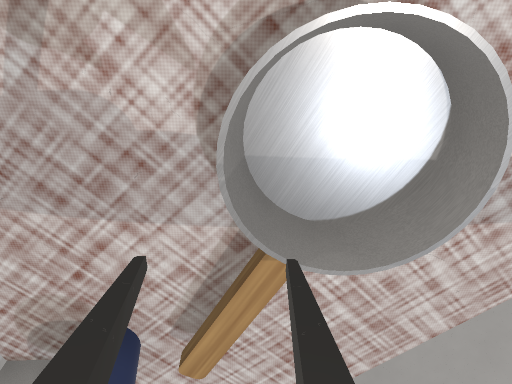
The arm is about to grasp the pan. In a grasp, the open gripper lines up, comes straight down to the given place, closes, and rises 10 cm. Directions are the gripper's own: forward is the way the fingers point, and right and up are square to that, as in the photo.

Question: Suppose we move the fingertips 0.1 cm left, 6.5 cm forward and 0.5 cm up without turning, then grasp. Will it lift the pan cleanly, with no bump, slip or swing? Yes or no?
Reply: No

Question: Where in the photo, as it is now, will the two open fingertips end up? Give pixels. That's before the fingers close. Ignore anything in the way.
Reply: (180, 160) and (274, 163)

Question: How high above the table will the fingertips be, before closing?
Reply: 4.8 cm

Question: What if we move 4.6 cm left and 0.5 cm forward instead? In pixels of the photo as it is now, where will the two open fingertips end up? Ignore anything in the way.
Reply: (8, 248) and (144, 251)

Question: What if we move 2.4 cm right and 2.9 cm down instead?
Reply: (224, 324) and (346, 327)
